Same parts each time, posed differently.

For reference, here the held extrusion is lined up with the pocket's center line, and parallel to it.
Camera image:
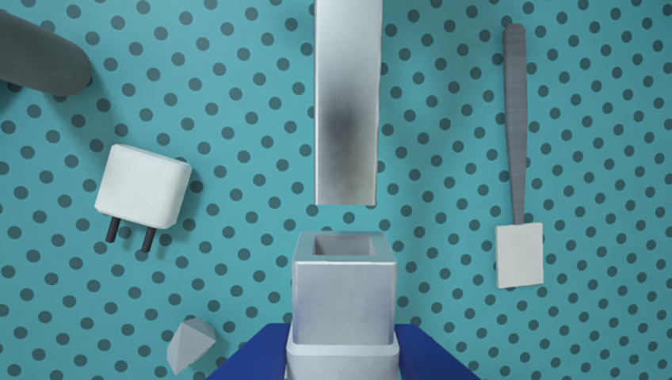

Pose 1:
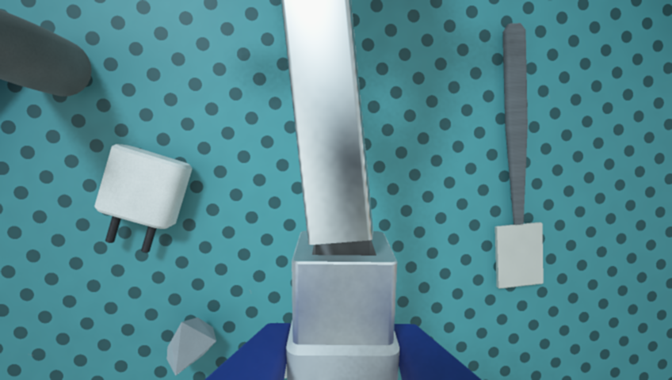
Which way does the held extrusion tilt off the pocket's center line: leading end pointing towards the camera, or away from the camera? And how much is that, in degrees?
6 deg towards

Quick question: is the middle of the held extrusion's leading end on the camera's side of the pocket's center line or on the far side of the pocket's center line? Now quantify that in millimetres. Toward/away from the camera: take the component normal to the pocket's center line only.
5.2 mm to the camera's side

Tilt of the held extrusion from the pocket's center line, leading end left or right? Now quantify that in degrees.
7 deg right

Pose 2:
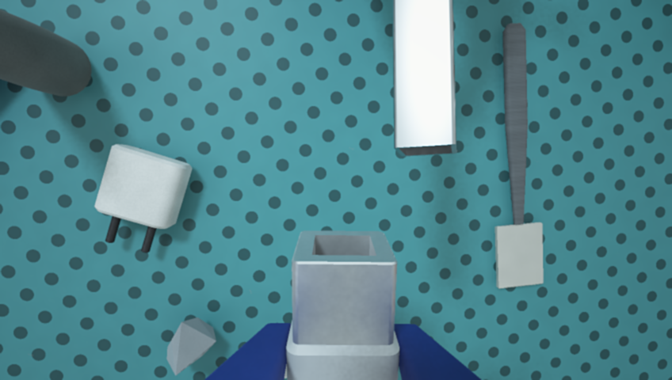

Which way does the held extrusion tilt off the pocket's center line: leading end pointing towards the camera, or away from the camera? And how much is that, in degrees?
14 deg towards

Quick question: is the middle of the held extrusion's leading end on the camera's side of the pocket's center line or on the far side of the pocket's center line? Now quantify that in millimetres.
7.7 mm to the far side

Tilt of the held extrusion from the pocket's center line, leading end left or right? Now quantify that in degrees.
3 deg right

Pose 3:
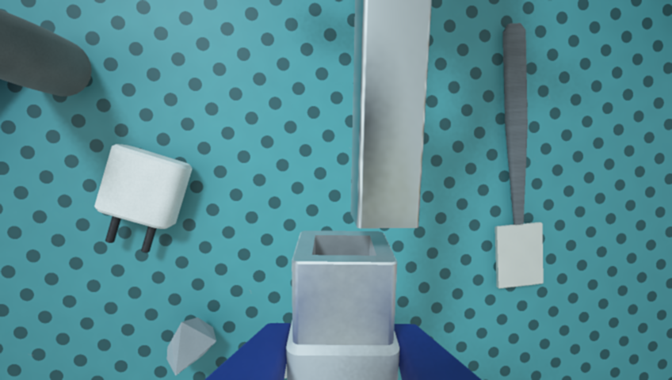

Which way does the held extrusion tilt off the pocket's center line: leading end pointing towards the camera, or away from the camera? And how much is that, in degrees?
0 deg

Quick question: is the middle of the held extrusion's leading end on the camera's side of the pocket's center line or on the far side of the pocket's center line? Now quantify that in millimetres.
0.4 mm to the camera's side

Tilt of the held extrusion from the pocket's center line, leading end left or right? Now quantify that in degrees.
0 deg
